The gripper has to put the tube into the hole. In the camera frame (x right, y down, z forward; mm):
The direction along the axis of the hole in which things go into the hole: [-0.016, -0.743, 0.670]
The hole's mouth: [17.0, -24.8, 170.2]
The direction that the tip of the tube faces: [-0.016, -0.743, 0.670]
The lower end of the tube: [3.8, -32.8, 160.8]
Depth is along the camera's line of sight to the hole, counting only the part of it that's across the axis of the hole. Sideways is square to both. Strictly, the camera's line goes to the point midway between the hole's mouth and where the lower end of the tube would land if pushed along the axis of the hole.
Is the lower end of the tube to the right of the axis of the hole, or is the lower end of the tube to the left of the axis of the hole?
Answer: Left
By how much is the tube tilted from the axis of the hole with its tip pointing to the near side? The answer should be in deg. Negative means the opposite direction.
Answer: 0
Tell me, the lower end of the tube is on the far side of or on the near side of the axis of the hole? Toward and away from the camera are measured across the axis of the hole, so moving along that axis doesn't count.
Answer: Near side
